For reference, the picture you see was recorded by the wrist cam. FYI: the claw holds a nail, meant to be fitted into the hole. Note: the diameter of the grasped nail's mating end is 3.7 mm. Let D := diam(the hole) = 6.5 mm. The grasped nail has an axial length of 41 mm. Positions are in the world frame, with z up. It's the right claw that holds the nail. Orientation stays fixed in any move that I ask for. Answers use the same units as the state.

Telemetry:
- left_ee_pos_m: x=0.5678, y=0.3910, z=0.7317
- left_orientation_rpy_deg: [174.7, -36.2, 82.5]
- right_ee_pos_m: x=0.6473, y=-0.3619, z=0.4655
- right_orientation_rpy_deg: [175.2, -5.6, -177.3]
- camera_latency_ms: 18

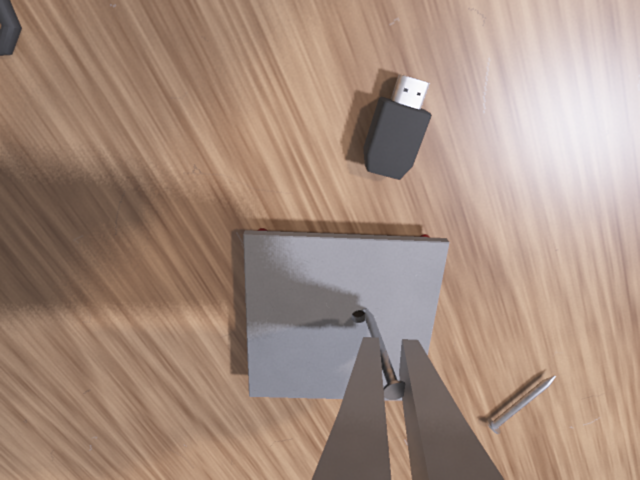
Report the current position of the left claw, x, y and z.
x=0.5678, y=0.3910, z=0.7317
